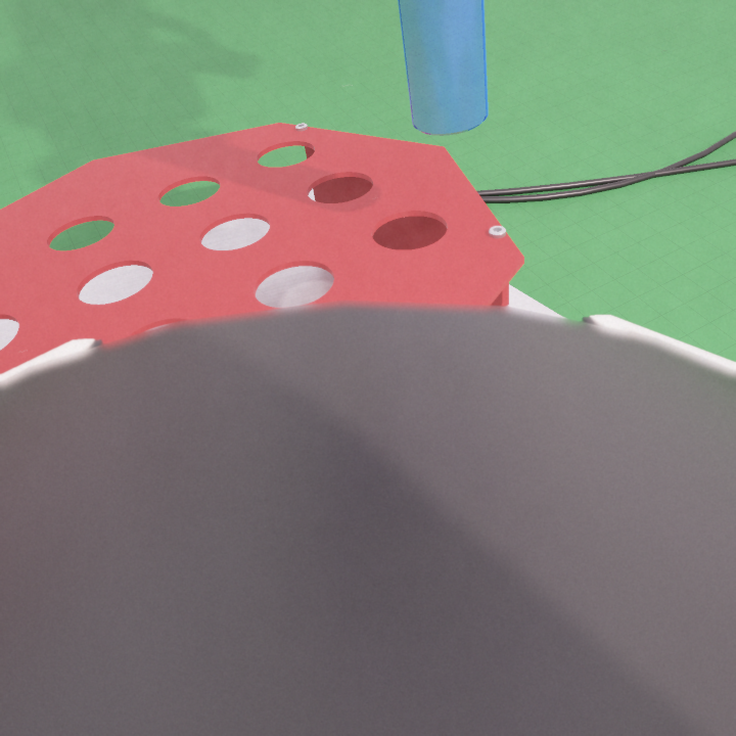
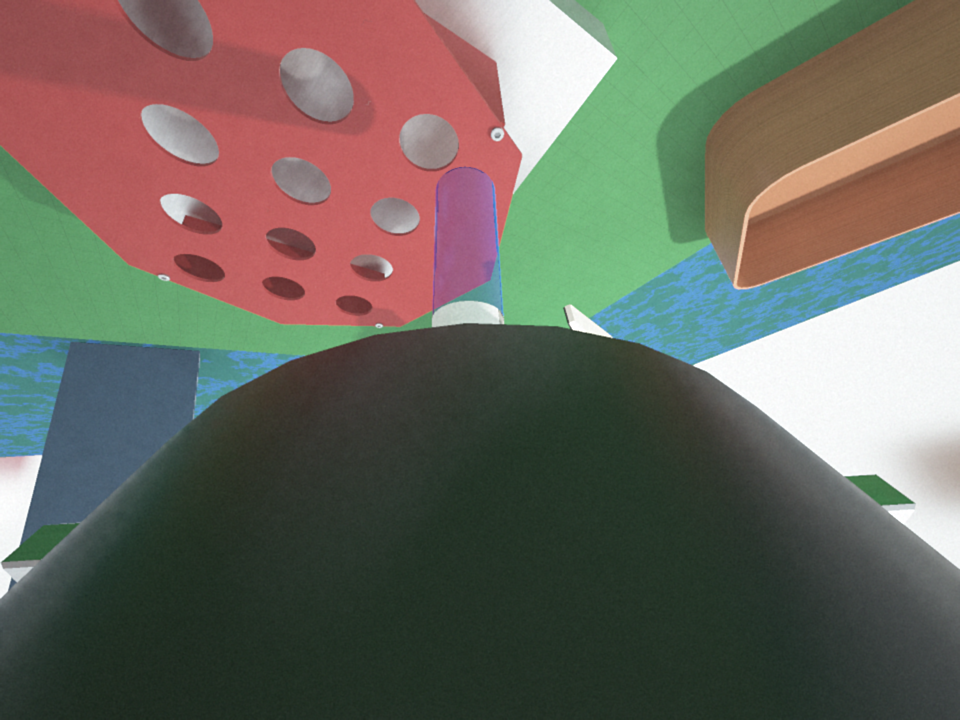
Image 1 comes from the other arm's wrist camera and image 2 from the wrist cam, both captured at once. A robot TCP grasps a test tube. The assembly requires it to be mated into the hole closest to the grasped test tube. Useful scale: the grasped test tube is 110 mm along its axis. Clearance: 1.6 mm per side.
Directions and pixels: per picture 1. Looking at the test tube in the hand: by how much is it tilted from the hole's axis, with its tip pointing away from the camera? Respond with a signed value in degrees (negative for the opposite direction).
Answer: 1

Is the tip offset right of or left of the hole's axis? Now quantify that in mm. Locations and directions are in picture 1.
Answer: right, 14.6 mm

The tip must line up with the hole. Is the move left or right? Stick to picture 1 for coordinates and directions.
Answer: left

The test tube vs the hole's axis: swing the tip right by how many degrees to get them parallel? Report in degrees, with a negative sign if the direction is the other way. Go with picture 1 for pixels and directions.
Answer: -2

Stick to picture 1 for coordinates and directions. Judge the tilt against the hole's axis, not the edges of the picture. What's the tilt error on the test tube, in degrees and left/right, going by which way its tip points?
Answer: 2° right

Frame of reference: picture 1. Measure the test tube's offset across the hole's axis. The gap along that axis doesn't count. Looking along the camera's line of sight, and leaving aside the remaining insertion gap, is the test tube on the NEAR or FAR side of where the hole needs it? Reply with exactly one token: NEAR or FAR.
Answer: NEAR

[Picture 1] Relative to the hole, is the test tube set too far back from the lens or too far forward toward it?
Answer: Too far forward toward the lens, 1.2 mm.

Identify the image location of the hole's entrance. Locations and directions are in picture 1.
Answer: (409, 229)

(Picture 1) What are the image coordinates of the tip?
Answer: (450, 120)

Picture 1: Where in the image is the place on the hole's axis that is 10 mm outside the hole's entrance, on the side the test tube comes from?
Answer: (406, 201)

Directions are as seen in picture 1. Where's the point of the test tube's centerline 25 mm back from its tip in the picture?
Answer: (442, 26)

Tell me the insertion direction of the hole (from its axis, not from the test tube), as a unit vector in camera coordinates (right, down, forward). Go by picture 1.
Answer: [0.13, 0.74, 0.66]

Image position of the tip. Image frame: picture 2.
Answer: (465, 191)

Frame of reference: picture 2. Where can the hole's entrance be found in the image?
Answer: (429, 144)

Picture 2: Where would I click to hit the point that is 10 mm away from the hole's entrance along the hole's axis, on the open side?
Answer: (429, 160)

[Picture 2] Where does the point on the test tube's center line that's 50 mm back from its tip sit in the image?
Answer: (467, 308)

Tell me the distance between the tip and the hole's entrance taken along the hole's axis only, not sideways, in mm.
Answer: 34.4 mm

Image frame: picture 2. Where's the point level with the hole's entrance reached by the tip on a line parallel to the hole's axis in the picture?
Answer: (462, 132)

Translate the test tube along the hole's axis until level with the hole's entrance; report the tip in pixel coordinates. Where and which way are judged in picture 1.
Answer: (454, 227)
